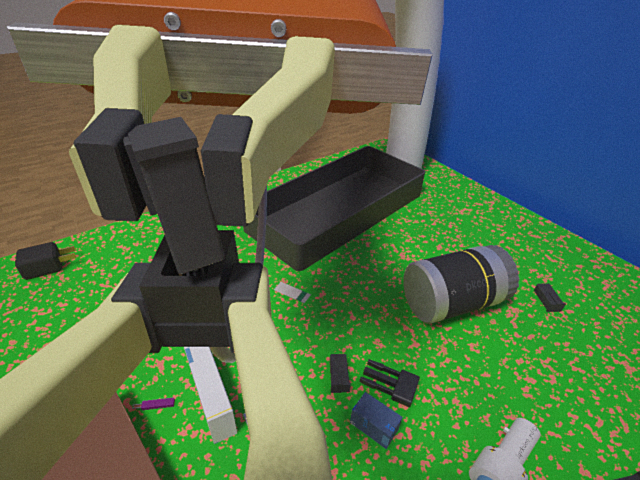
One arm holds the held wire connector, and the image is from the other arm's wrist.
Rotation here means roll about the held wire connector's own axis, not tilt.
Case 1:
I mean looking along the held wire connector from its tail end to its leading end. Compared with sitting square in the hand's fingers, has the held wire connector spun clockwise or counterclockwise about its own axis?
counterclockwise
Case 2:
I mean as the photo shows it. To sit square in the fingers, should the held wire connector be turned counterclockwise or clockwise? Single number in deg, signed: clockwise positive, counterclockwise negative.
26
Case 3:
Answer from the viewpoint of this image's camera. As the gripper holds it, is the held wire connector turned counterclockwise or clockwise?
counterclockwise
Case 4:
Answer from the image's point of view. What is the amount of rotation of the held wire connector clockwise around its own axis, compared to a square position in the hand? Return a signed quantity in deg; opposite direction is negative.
-26
